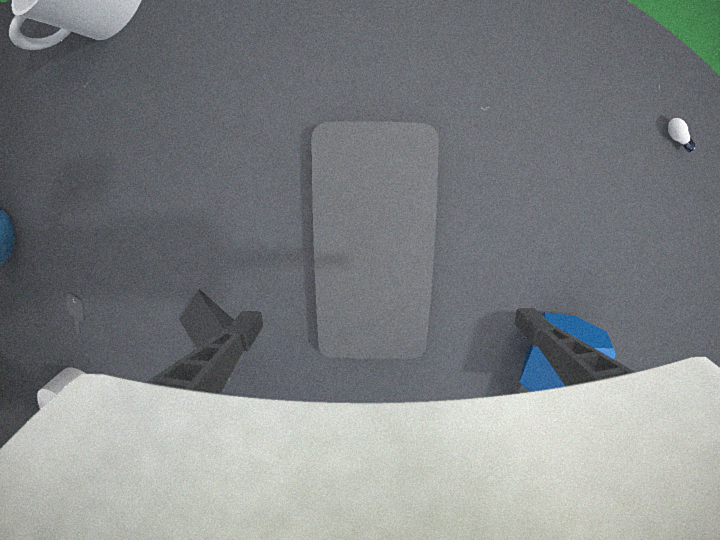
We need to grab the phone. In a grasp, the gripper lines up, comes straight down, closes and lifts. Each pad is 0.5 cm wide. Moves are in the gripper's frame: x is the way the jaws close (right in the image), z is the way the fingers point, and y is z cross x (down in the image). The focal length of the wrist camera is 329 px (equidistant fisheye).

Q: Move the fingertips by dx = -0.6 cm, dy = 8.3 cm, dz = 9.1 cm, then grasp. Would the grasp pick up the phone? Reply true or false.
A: false

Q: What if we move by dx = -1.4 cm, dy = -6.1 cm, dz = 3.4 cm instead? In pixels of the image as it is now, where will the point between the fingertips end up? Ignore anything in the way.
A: (356, 159)

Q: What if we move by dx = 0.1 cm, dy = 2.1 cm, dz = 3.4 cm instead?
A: (388, 327)
